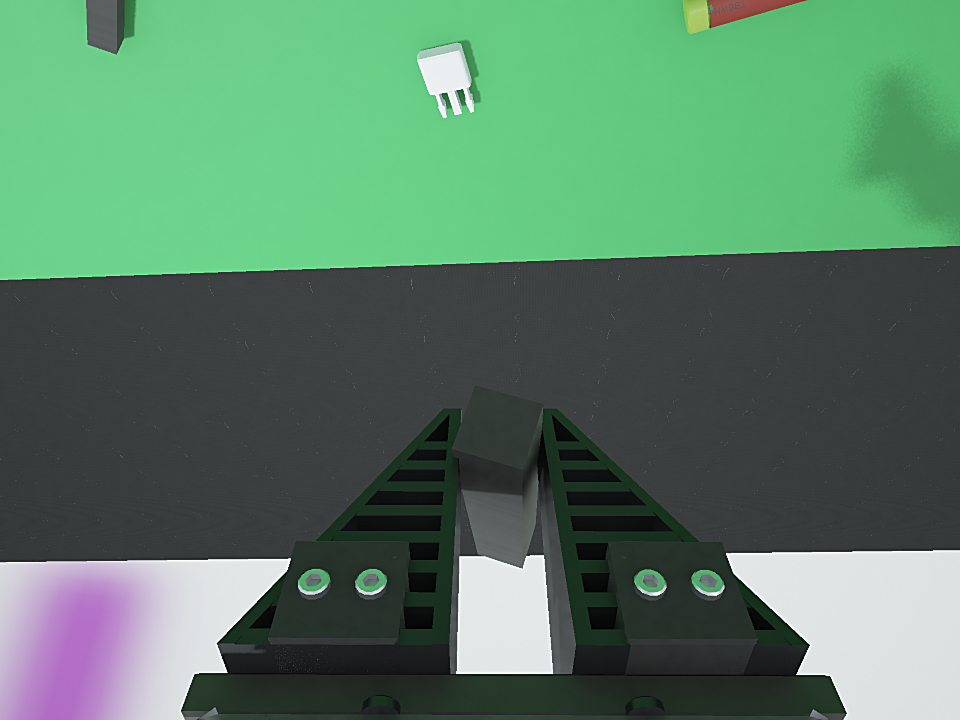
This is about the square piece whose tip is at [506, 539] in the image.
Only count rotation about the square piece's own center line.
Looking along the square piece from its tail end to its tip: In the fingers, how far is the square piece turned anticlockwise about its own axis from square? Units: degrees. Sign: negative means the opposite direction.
-18

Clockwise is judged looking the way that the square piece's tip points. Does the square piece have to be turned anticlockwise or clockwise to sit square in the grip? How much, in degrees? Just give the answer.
18° anticlockwise

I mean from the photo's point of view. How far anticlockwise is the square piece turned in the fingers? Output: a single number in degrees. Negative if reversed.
-18

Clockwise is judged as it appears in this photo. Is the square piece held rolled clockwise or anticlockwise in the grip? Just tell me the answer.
Clockwise
